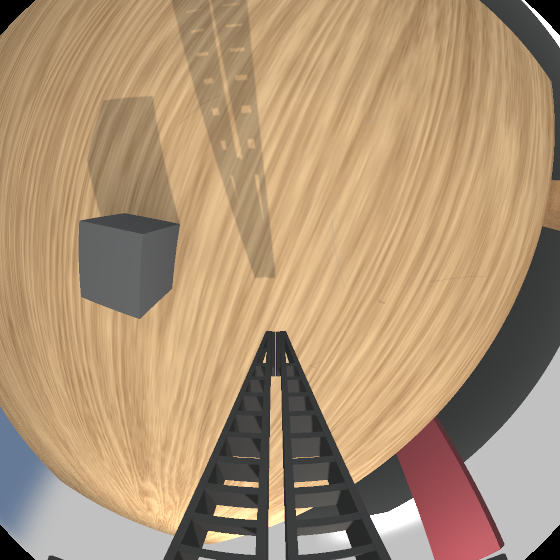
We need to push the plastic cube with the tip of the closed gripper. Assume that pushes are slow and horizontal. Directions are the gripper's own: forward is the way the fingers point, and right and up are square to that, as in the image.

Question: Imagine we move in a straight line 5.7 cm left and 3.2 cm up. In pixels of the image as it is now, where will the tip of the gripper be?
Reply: [149, 268]

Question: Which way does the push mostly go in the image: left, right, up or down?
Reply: left

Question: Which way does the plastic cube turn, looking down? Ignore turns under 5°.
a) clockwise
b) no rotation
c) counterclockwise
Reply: b

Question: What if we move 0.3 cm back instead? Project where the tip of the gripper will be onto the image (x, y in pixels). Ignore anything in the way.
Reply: [275, 340]

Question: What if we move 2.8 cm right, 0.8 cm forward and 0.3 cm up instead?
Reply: [331, 321]

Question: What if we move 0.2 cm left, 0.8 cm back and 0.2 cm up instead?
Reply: [270, 342]

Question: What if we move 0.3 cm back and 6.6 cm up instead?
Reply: [276, 182]

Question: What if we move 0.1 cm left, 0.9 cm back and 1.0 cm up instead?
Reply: [274, 326]
